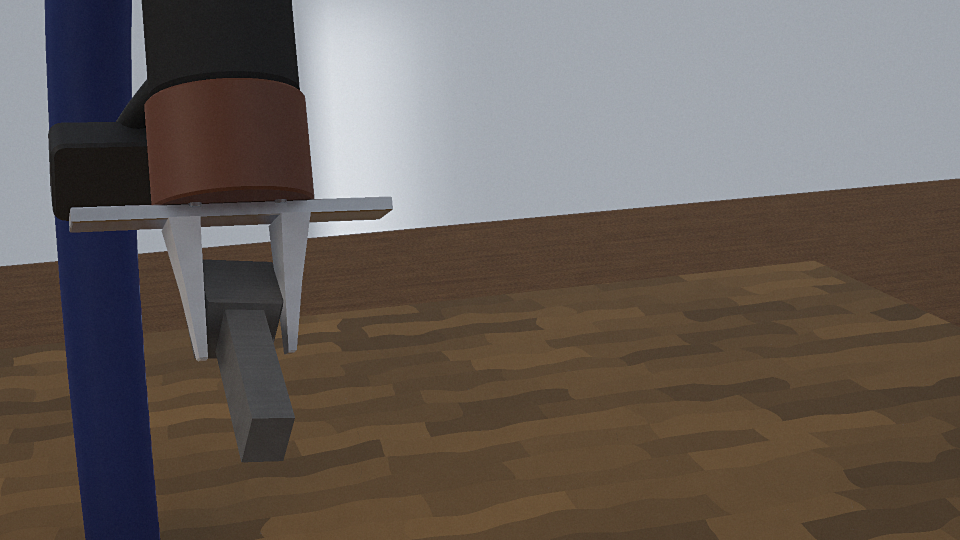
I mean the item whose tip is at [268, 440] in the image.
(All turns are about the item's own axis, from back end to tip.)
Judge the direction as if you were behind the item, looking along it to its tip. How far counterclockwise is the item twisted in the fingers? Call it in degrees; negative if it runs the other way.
6
